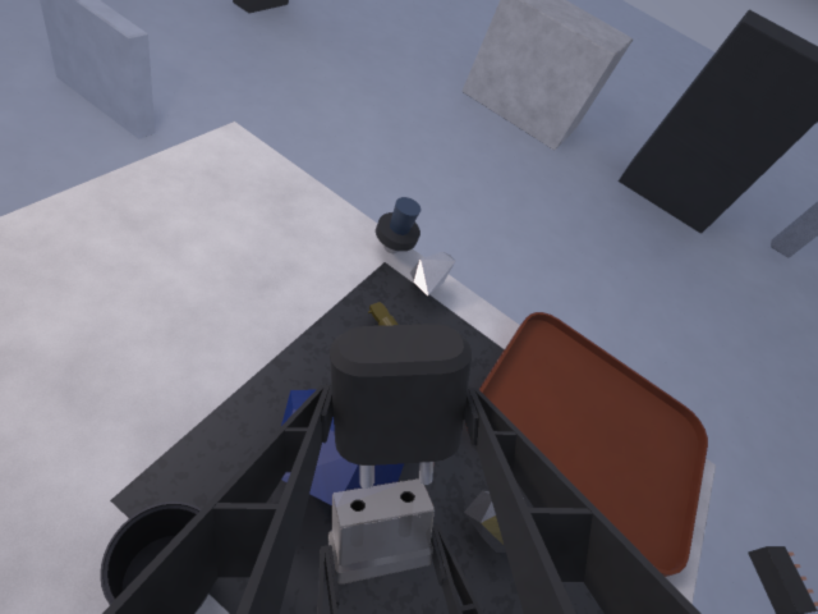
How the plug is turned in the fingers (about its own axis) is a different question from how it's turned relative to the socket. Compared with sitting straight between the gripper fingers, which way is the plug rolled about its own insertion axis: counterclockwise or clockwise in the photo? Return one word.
counterclockwise
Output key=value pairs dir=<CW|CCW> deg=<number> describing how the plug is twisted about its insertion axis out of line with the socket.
dir=CW deg=10
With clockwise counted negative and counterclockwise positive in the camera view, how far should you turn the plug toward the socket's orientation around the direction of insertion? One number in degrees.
+10°
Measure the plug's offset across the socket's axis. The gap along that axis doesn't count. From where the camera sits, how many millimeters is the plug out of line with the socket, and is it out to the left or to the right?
4.1 mm, to the right
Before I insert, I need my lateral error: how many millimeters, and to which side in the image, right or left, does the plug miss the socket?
4.1 mm, right
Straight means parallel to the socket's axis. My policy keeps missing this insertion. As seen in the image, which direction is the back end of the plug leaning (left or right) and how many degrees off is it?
Left, 2 degrees
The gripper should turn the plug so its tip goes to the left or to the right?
So the tip goes to the left.
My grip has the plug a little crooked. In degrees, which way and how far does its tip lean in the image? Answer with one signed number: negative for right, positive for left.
-2°
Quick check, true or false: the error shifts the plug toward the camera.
True
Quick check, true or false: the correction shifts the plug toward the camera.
False
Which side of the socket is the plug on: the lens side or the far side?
the lens side
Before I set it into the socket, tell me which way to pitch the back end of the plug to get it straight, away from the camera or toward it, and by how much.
Away from the camera by 7°
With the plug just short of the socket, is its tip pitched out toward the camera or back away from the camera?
Back away from the camera
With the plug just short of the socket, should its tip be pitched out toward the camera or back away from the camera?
Out toward the camera
